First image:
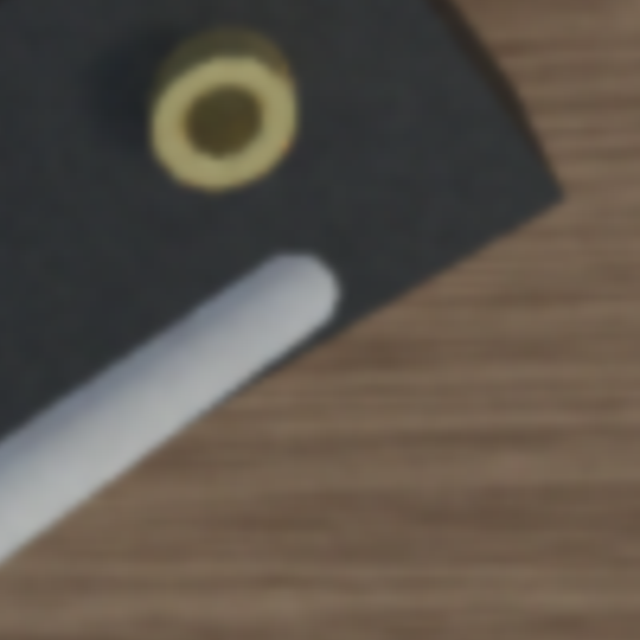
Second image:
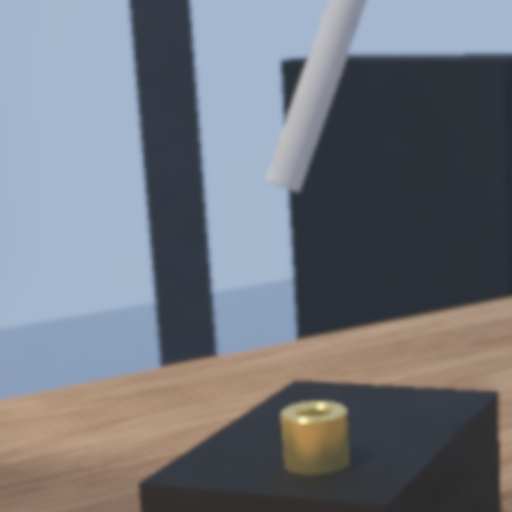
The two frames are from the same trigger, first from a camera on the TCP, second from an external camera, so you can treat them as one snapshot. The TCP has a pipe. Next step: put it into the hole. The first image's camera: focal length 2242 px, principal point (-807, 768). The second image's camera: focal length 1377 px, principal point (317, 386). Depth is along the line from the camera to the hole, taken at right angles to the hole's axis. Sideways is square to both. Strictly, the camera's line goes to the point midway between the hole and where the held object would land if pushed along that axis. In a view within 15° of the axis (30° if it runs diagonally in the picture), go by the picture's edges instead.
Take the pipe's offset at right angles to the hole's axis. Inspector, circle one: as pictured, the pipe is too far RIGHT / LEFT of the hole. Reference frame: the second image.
Left
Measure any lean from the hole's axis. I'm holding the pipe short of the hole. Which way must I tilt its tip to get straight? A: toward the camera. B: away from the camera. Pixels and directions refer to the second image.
B
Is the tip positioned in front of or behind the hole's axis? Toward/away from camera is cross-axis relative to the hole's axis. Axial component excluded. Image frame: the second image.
in front
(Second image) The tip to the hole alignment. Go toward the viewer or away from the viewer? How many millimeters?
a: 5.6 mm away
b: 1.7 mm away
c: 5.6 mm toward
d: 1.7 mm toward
b
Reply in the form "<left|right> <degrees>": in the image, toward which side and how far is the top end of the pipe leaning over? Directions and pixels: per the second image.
right 23
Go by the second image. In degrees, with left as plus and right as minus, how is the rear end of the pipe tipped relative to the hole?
-23°
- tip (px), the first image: (293, 293)
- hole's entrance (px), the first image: (223, 125)
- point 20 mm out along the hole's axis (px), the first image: (230, 190)
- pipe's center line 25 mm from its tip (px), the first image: (169, 381)
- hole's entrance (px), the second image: (313, 410)
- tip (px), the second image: (282, 186)
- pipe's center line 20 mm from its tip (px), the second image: (317, 87)
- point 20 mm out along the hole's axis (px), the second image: (308, 314)
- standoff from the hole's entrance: 46.1 mm
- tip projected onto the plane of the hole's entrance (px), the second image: (295, 414)
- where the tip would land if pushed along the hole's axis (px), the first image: (266, 126)
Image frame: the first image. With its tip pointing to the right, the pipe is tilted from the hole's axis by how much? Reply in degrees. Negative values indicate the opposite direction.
23
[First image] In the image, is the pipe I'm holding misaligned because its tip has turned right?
Yes
